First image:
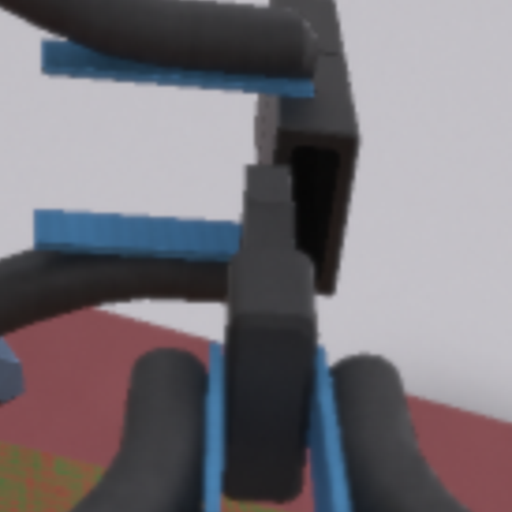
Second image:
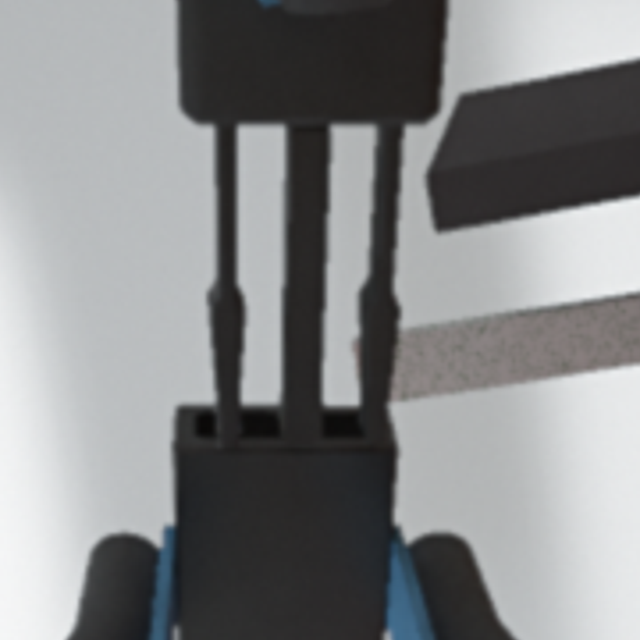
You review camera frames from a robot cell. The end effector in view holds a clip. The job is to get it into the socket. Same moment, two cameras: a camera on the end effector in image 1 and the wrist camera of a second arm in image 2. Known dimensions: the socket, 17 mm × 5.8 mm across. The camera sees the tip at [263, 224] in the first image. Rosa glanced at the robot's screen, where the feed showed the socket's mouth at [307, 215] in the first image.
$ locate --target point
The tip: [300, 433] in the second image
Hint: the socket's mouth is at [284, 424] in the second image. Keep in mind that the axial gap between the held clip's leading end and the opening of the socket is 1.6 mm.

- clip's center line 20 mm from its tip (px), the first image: [264, 302]
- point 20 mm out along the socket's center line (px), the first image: [313, 290]
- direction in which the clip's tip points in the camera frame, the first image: [-0.05, -0.53, 0.84]
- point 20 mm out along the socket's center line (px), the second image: [288, 215]
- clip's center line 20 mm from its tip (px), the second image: [305, 215]
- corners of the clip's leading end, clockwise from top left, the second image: [216, 422], [376, 419], [385, 445], [219, 448]
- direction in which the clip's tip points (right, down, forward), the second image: [-0.03, 0.83, 0.55]
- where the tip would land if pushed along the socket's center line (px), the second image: [299, 449]
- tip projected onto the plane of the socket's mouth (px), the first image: [262, 219]
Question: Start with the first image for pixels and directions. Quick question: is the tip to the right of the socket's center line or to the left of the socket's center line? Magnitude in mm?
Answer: 5 mm left
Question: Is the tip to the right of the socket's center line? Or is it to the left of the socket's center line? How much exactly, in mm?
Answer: 5 mm left
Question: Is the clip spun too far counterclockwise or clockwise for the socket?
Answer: Counterclockwise
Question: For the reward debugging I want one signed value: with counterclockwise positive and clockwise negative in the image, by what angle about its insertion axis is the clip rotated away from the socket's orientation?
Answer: 3°
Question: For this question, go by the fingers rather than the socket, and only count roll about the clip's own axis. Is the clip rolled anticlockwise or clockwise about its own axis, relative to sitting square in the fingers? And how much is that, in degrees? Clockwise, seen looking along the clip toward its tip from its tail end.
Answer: 1° clockwise
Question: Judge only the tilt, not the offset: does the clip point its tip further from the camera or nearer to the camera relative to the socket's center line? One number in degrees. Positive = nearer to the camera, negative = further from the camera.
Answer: 0
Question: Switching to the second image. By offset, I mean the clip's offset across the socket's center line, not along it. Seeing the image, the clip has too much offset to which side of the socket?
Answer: The right
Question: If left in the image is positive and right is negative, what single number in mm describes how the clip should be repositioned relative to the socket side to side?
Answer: +1 mm
